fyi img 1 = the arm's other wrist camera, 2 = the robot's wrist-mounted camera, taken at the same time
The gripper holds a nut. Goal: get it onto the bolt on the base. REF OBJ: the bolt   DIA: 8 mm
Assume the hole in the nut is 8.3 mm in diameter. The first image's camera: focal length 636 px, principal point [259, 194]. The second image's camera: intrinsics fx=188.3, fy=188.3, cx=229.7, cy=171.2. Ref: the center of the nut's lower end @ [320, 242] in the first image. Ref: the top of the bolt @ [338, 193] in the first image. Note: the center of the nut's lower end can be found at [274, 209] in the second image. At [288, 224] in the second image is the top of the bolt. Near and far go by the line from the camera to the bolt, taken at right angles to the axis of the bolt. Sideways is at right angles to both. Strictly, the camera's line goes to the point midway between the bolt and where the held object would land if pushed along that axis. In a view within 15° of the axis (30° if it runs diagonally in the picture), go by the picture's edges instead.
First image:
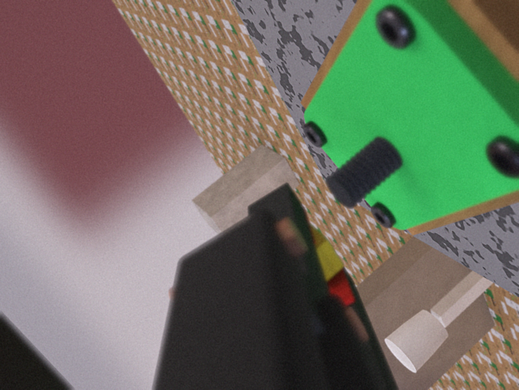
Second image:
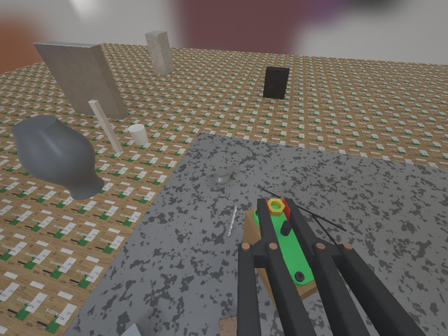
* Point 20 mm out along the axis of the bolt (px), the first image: [259, 260]
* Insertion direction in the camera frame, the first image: [0.76, -0.62, 0.20]
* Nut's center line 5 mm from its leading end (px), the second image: [275, 206]
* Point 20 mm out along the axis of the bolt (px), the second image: [293, 210]
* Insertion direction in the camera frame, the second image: [0.00, 0.71, 0.71]
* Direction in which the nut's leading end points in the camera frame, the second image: [0.00, 0.71, 0.71]
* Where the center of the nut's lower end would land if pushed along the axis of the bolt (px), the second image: [273, 213]
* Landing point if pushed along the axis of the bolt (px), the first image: [341, 224]
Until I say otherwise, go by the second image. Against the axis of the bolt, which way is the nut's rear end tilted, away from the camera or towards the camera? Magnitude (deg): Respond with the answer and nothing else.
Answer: 0°
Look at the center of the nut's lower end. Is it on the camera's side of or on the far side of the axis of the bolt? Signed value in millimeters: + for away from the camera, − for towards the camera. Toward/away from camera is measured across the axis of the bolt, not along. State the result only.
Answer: 3.9
